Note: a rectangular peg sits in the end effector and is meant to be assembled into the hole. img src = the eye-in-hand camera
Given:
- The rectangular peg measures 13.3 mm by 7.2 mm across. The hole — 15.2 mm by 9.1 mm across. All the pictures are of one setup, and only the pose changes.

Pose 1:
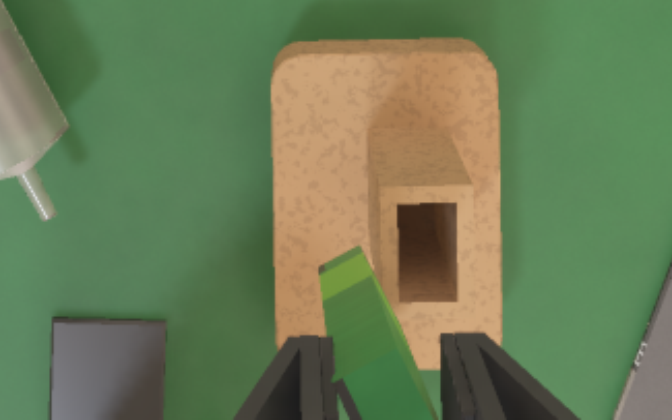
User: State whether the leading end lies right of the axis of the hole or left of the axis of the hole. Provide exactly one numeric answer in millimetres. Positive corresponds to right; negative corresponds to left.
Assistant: -11.5
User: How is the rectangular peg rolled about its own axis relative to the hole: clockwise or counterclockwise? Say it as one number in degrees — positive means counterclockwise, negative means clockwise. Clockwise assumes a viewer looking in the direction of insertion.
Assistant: 26

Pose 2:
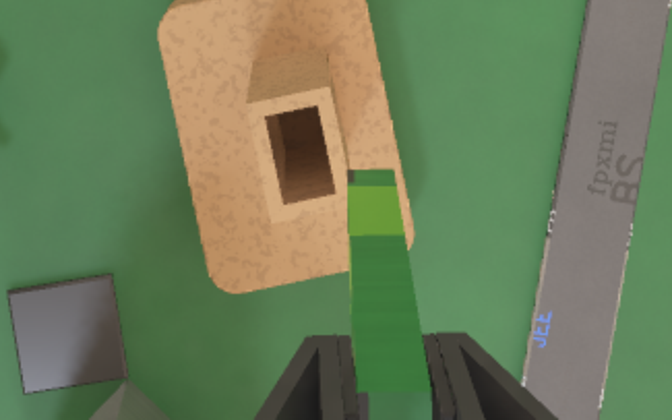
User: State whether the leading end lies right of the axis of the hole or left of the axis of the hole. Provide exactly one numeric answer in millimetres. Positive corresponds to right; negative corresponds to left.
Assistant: 10.7
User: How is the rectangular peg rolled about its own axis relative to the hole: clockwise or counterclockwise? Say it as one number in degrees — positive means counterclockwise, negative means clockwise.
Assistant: -11
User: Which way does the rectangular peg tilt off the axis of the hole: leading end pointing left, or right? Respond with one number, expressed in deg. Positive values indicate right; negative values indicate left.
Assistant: 1

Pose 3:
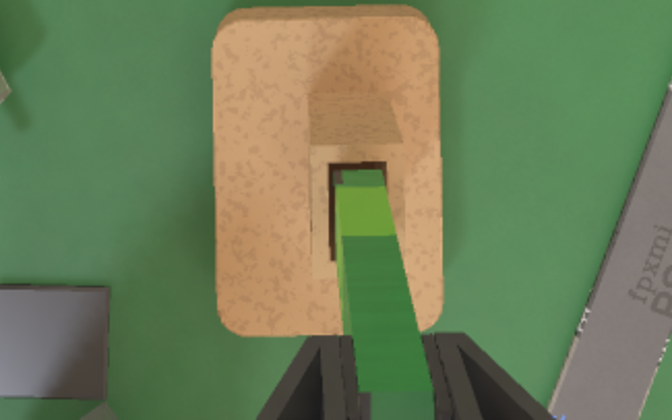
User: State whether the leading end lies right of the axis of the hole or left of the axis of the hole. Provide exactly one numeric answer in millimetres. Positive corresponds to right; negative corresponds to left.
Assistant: 0.0
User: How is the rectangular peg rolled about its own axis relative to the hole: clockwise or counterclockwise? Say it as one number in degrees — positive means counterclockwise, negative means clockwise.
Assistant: 0
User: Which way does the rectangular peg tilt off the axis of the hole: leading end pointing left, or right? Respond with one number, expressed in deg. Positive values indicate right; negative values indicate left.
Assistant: 0

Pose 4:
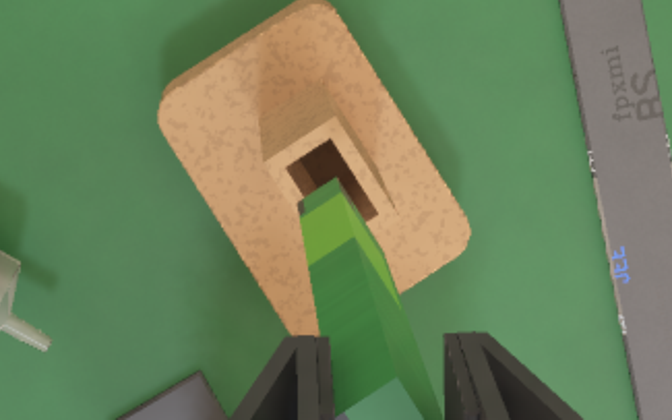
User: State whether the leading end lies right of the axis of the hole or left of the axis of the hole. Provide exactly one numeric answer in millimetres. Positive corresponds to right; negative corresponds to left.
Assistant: -0.4
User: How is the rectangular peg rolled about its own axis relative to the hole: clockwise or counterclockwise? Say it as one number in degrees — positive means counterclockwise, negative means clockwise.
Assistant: 0
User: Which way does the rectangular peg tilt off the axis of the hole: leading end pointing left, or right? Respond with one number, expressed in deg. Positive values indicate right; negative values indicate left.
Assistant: 0
